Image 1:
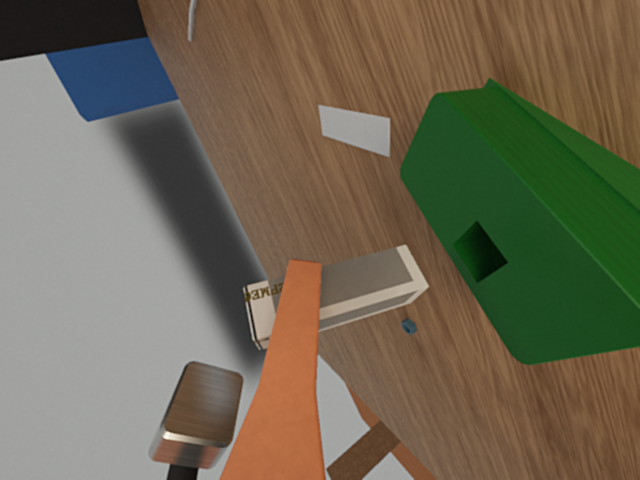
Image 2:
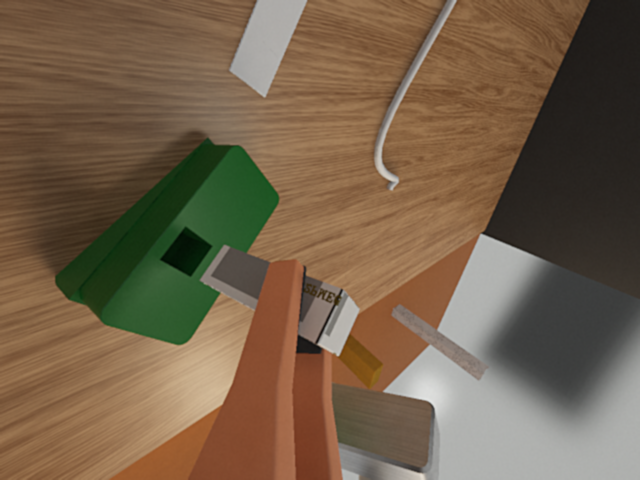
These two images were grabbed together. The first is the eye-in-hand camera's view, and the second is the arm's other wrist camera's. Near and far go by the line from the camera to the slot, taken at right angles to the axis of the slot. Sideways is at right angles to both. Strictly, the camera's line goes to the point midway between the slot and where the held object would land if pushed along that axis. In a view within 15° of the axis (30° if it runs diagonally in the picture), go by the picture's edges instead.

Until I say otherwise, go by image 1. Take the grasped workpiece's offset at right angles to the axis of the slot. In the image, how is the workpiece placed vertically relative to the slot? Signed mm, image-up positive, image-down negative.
-0.9 mm
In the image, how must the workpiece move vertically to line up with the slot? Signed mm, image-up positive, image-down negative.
+0.9 mm
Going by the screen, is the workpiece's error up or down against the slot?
The error is down on the screen.
